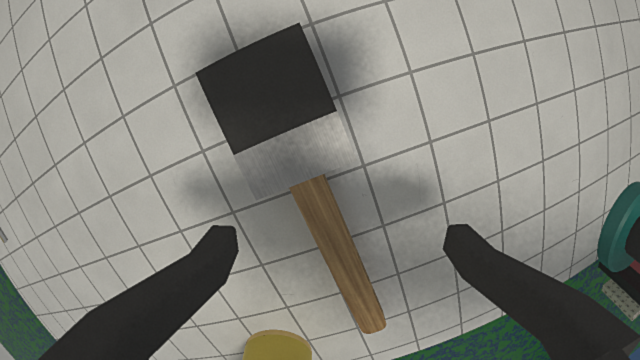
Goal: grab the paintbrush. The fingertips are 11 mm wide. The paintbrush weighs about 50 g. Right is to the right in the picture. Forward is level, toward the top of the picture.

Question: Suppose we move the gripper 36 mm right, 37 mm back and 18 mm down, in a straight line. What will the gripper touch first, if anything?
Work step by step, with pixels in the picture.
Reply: Path of the gripper's tip: (344, 241) to (417, 287)
Height above the table: 70 mm to 53 mm
Nothing is in the way.
Answer: Nothing
